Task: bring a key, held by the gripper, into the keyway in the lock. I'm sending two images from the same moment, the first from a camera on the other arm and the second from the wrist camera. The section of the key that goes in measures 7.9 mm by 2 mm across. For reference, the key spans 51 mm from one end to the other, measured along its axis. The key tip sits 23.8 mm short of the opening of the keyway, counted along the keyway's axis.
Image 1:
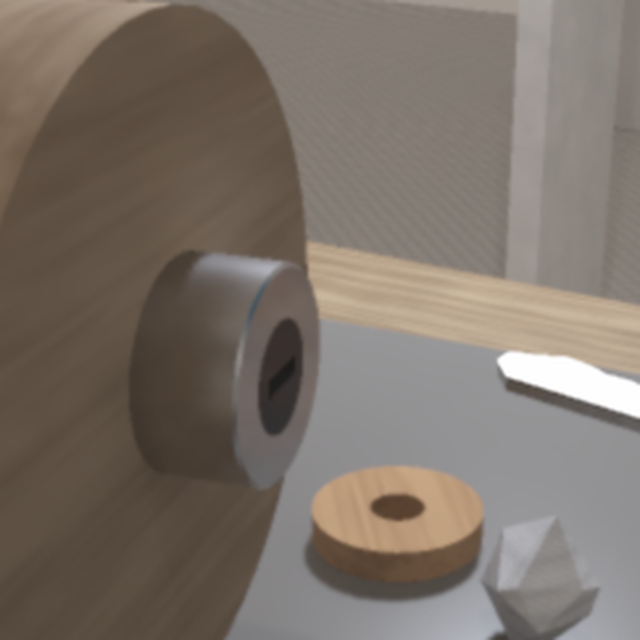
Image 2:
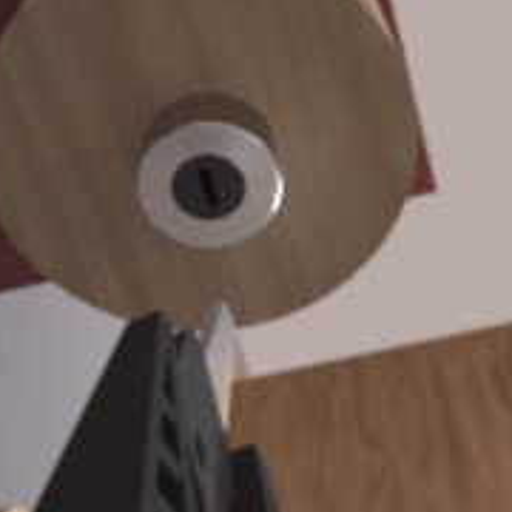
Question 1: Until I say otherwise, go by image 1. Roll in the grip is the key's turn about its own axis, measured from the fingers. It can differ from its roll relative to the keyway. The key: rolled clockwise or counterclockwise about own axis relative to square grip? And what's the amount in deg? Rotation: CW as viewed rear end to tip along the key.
clockwise, 11°
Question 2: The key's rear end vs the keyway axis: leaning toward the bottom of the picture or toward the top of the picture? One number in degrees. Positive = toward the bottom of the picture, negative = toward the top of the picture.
+8
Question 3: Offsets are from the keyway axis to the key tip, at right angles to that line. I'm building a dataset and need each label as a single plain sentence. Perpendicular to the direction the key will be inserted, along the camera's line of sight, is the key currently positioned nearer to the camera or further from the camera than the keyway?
It is positioned further from the camera.
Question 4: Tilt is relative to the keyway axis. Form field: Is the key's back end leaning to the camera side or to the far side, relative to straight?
The back end leans 19° to the camera side.
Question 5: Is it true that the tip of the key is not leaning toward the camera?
Yes
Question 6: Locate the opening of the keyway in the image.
(281, 377)
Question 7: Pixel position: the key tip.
(504, 364)
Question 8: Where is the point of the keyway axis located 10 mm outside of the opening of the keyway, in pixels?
(362, 389)
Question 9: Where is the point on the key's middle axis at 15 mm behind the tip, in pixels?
(615, 398)
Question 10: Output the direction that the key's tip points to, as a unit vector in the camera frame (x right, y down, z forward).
[-0.78, -0.28, 0.55]
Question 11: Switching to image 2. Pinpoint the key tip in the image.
(226, 319)
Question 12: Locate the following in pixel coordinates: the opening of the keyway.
(208, 187)
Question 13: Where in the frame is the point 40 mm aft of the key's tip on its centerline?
(195, 426)
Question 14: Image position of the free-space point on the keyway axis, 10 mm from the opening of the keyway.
(207, 217)
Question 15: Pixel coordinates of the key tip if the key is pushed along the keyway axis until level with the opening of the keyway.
(226, 237)
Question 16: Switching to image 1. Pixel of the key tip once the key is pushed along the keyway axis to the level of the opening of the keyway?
(315, 338)
